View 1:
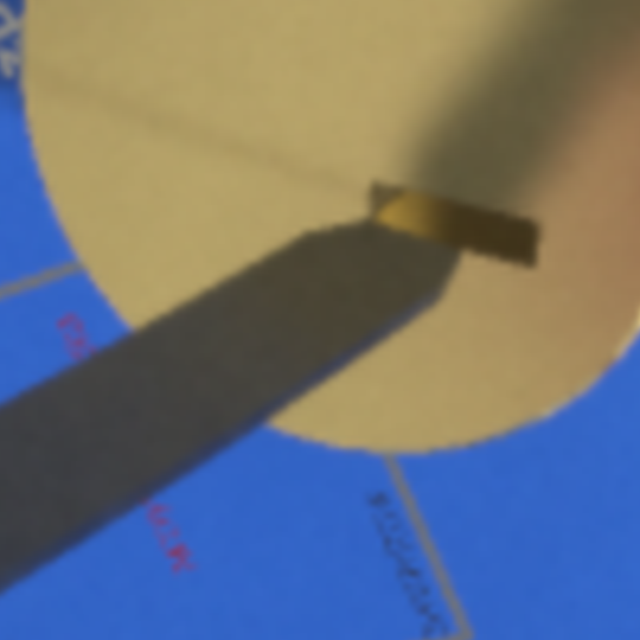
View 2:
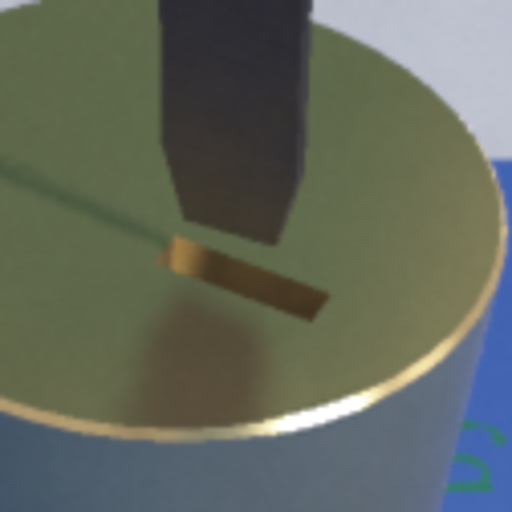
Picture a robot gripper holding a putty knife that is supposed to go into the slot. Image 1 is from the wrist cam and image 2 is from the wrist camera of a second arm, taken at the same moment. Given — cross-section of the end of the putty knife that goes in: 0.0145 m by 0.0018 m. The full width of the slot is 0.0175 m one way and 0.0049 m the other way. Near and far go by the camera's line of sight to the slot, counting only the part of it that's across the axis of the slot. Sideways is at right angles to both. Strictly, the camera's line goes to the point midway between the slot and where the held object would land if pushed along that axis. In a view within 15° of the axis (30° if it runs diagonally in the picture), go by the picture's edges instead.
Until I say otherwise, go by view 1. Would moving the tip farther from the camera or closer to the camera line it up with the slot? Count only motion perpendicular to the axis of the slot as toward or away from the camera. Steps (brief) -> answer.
View 1: tip at (414, 239), slot at (452, 224)
View 2: tip at (231, 231), slot at (242, 278)
Let g be the gap along the axis, d the offset away from view 1's camera, and s the offset downward in view 1
s ≈ -1.4 mm
In view 1 it looks 3.4 mm out along the axis: 0.51 g + 0.86 d + 0.01 s = 3.4
In view 2 it looks 4.3 mm out along the axis: 0.78 g - 0.34 d - 0.53 s = 4.3
Solving: g = 5.0 mm, d = 1.0 mm
So: closer

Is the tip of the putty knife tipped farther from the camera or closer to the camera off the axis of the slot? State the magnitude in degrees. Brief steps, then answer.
If it were straight, the putty knife would be seen about 32° from end-on
It's seen about 35° from end-on
Its tail end leans 35 - 32 = 3° farther from the camera, so its tip points closer to the camera
So: 3° closer
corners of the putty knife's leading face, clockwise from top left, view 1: (369, 217), (463, 252), (461, 260), (367, 226)
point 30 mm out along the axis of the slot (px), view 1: (316, 353)
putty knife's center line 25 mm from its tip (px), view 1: (269, 331)
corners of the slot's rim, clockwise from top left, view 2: (175, 235), (332, 294), (311, 322), (153, 262)
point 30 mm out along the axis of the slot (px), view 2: (278, 3)
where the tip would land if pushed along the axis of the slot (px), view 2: (226, 272)
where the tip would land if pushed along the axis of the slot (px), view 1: (435, 219)

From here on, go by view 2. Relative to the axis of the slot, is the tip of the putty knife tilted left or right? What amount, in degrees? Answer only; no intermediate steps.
5° right

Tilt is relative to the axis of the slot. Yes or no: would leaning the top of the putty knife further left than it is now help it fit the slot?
no
